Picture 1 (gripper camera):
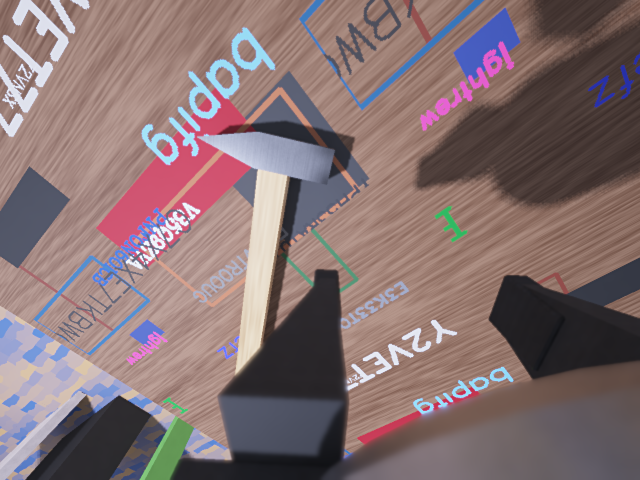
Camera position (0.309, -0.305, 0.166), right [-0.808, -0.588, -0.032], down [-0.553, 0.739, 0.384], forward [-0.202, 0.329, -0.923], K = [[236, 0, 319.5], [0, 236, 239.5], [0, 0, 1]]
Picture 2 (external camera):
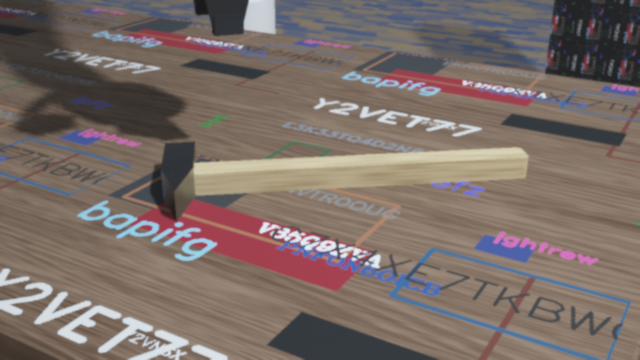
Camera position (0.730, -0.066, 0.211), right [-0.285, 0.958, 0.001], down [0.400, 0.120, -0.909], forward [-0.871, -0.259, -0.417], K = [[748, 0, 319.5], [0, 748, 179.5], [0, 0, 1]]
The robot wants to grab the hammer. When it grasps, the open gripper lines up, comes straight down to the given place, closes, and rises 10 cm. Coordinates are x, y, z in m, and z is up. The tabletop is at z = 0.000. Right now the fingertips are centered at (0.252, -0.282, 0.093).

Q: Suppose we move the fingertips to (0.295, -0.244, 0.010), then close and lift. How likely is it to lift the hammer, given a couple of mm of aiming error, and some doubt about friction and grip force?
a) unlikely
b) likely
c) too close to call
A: c
